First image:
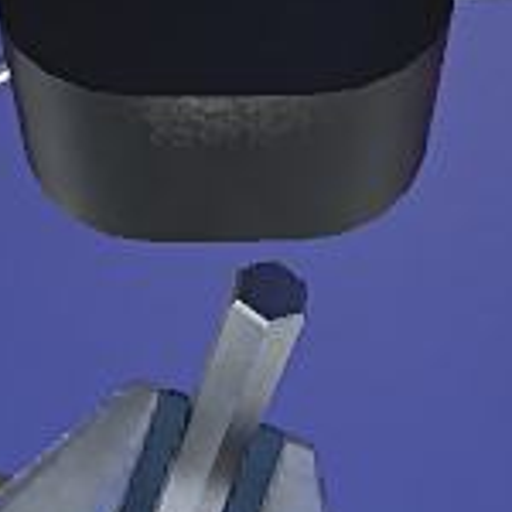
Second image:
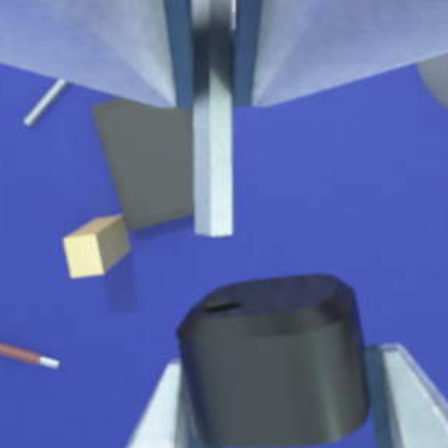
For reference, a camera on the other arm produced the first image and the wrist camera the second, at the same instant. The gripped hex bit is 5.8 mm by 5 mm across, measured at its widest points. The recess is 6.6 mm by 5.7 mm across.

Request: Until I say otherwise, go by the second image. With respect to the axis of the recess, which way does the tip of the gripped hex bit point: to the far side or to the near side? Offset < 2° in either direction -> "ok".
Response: Far side
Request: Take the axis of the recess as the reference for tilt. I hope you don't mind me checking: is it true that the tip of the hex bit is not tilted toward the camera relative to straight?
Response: Yes
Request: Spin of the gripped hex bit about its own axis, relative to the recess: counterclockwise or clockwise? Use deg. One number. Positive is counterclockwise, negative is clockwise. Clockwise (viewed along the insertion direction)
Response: 8
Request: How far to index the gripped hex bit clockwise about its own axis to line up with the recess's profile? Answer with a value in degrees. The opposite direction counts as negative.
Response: 8
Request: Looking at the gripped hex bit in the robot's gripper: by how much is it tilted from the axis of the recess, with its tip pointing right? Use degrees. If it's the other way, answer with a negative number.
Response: -9
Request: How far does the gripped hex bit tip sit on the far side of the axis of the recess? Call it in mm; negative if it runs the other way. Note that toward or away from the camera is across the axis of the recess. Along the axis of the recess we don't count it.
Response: -4.9
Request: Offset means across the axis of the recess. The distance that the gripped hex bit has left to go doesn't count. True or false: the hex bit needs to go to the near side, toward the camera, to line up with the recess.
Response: False
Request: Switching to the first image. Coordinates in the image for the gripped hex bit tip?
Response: (271, 290)
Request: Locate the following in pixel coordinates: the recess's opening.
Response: (310, 143)
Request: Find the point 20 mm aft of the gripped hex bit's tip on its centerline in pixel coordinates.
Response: (218, 427)
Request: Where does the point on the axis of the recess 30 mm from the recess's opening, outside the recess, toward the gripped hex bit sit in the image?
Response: (294, 359)
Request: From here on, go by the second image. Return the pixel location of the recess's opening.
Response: (221, 305)
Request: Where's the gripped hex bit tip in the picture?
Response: (215, 233)
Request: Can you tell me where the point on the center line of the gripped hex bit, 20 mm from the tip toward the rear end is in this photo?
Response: (213, 87)
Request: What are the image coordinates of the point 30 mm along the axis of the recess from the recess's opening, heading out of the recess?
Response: (186, 102)
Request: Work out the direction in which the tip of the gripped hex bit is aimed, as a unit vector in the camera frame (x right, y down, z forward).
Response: [0.01, 1.00, 0.07]
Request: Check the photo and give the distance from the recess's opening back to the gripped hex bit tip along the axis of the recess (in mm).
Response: 11.0 mm
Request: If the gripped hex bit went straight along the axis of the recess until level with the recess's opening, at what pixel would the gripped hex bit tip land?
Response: (228, 313)
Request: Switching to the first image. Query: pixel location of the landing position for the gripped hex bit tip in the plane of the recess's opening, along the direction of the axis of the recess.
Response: (275, 201)
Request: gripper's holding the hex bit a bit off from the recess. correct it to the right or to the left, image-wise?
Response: to the right
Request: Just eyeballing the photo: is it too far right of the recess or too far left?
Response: It's too far left.
